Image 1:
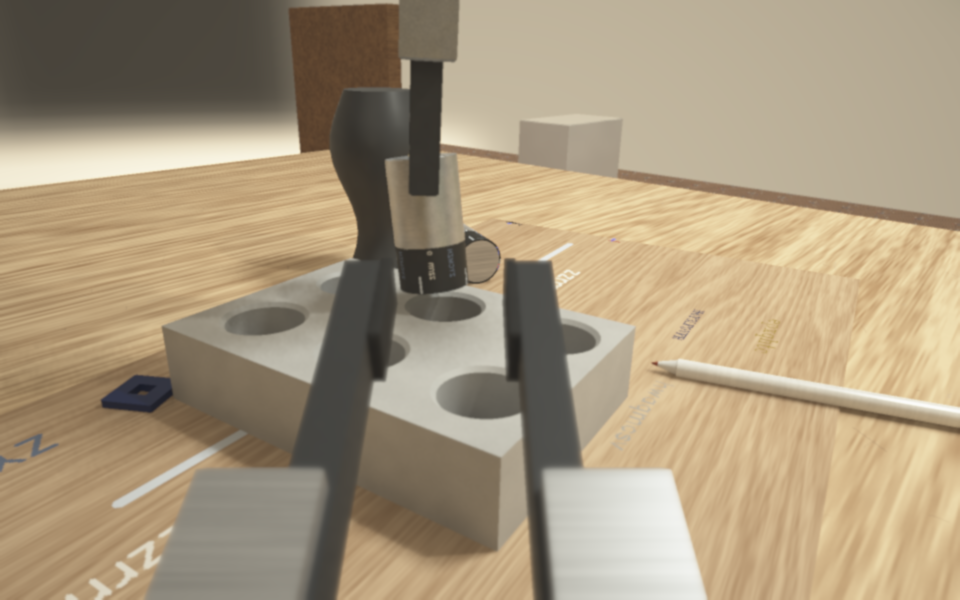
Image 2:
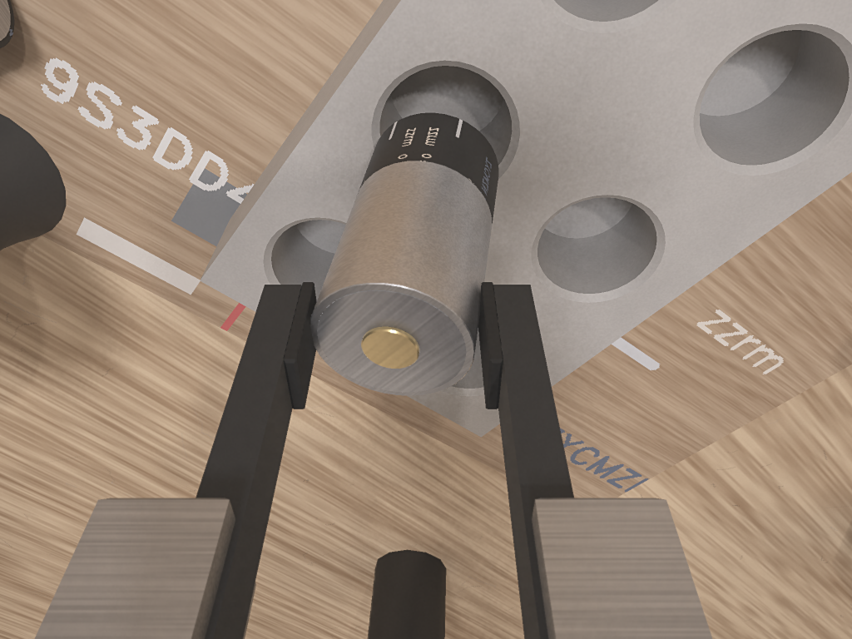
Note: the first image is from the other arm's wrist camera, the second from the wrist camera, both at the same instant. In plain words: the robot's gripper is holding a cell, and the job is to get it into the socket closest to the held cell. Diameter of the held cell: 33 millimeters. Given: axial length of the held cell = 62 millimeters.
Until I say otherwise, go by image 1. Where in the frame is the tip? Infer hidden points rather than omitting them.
(434, 285)
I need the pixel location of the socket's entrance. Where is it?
(445, 305)
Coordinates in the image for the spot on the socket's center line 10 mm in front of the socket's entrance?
(445, 286)
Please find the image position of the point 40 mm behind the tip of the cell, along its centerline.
(425, 202)
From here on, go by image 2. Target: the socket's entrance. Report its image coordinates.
(445, 135)
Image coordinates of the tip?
(435, 170)
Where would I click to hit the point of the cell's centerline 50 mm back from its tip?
(400, 306)
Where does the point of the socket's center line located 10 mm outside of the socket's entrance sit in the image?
(444, 153)
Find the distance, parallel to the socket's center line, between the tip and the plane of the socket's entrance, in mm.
10 mm
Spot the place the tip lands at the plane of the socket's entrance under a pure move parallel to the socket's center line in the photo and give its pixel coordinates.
(436, 152)
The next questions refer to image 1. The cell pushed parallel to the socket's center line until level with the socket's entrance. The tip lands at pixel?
(434, 304)
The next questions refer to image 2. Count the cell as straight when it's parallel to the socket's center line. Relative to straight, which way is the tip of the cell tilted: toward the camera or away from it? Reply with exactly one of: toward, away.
toward
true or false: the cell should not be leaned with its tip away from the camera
false
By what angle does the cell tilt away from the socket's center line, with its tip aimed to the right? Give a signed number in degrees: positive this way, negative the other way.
6
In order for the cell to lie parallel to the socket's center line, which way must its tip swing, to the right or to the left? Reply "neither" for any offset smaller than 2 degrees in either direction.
left
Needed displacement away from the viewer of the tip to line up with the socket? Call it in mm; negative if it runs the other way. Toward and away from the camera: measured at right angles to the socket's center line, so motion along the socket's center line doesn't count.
-5
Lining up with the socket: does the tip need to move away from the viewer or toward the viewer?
toward
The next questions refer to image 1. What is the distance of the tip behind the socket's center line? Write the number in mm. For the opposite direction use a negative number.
2
